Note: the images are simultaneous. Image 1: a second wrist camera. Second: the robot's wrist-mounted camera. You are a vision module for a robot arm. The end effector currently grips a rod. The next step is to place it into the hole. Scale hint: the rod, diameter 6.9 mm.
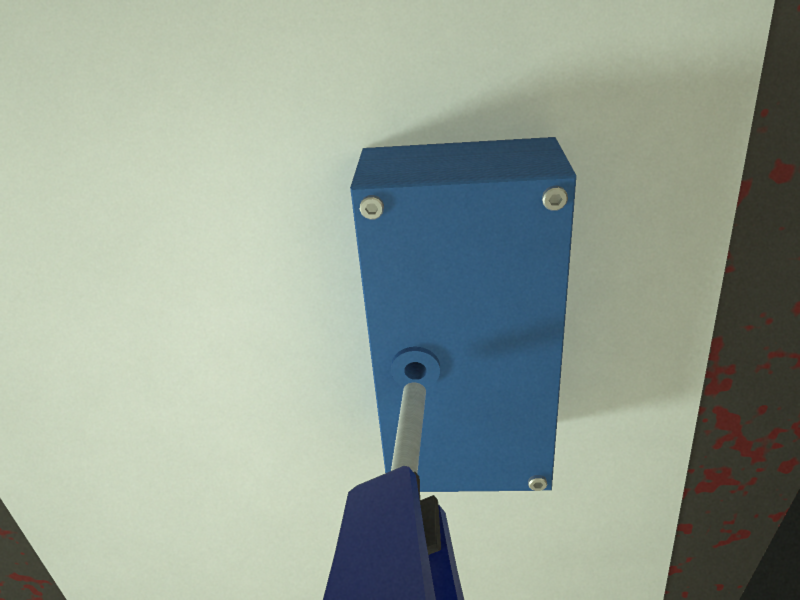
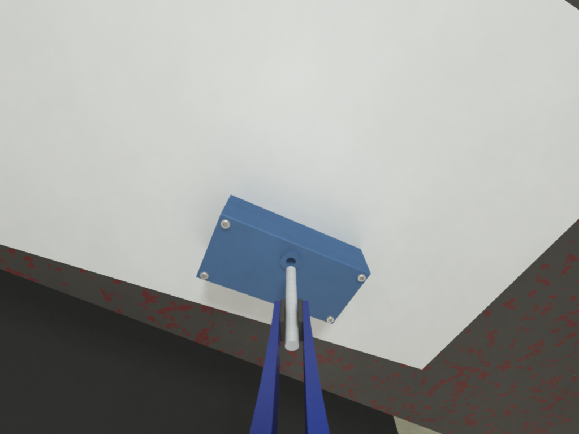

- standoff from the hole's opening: 9.9 mm
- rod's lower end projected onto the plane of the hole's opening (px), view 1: (415, 370)
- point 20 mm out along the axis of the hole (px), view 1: (413, 414)
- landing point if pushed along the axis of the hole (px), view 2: (290, 261)
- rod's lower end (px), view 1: (414, 391)

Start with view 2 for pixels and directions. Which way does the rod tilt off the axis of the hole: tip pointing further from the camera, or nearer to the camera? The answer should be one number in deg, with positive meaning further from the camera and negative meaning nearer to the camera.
3
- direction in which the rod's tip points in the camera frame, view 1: [0.11, -0.54, 0.83]
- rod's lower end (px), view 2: (290, 270)
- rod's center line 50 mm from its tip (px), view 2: (291, 324)
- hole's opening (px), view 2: (290, 261)
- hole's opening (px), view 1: (415, 370)
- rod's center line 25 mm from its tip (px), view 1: (406, 453)
